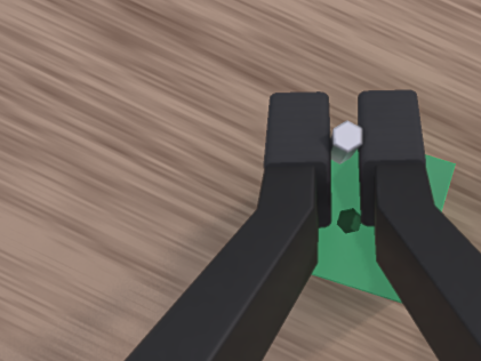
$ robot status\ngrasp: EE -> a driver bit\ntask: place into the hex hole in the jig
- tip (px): (339, 152)
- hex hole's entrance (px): (349, 220)
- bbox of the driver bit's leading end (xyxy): [328, 140, 350, 163]
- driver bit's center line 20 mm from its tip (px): (343, 144)
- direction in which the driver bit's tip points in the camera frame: [-0.05, 0.09, 0.99]
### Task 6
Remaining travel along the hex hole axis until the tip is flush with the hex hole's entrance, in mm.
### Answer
Can't tell exactly from nearly end-on: about 0 to 12 mm. A look from the side would help.
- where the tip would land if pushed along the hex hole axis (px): (339, 155)
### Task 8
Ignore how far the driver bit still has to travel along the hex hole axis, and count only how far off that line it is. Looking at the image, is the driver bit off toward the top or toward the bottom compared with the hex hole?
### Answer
It's off toward the top of the image.
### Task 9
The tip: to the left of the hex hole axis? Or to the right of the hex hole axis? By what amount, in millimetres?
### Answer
2 mm left
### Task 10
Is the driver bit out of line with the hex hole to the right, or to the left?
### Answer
left
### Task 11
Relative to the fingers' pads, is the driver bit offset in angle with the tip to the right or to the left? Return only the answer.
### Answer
left
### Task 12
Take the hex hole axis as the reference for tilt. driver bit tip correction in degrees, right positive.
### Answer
2
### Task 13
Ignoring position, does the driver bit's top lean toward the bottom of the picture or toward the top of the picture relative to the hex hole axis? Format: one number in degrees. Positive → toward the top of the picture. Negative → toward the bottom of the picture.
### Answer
-3
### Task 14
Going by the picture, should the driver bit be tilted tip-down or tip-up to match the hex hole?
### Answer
tip-down
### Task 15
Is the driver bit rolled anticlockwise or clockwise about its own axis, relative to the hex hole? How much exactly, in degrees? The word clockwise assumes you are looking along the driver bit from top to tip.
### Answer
19 degrees anticlockwise
